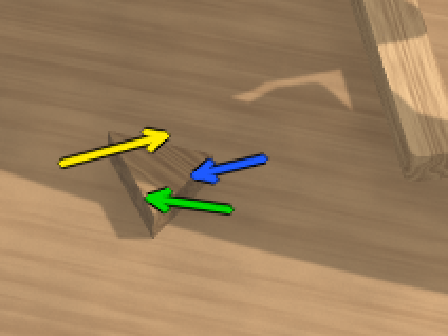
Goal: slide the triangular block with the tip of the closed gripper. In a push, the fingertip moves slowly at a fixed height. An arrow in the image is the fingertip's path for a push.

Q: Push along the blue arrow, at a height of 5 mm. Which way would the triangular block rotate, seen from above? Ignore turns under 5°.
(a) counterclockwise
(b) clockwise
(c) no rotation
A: c

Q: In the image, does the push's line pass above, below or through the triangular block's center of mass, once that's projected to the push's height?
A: Through it

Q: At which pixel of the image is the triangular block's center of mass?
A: [157, 178]

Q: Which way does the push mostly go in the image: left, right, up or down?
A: left

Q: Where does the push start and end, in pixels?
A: From [263, 158] to [195, 175]
